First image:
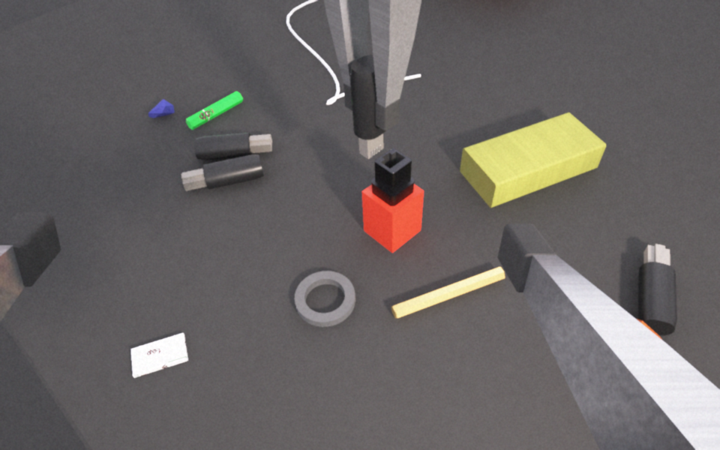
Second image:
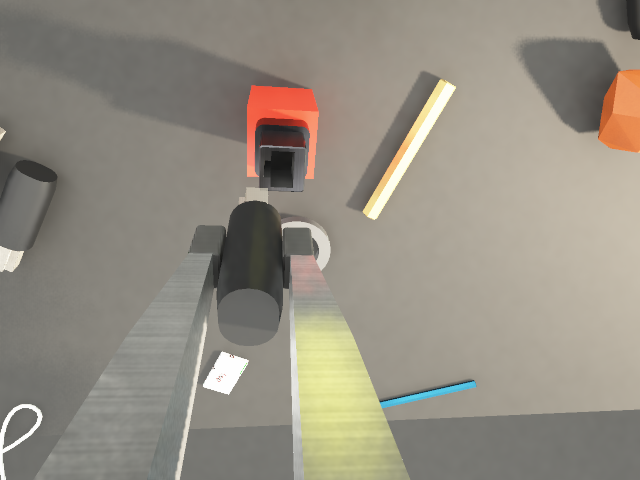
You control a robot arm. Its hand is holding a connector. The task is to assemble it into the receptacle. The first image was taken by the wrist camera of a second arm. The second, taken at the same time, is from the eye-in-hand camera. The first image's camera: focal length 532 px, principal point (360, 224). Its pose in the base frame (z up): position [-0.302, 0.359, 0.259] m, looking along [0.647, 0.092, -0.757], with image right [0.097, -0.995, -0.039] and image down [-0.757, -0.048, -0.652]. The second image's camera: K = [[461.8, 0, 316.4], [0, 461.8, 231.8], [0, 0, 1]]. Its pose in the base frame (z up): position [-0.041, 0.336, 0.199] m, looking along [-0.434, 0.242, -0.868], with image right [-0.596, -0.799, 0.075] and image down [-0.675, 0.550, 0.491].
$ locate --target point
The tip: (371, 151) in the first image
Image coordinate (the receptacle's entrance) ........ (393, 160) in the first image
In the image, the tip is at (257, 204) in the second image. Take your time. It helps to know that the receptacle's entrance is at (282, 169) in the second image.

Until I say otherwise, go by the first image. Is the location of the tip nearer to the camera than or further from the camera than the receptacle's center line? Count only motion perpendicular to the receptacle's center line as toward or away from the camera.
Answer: nearer

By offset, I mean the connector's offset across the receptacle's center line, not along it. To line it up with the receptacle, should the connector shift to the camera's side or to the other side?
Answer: the other side

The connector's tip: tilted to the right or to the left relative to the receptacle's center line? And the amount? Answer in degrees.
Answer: 1° right
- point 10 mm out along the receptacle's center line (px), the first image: (393, 146)
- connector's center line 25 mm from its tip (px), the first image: (370, 114)
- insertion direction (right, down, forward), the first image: [0.04, 0.65, 0.76]
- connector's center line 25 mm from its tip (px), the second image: (254, 246)
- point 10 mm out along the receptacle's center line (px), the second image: (282, 182)
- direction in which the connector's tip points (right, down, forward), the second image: [-0.08, -0.51, 0.86]
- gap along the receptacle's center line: 7.4 mm
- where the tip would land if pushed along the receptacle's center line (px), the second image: (258, 194)
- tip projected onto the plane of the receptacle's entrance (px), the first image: (371, 161)
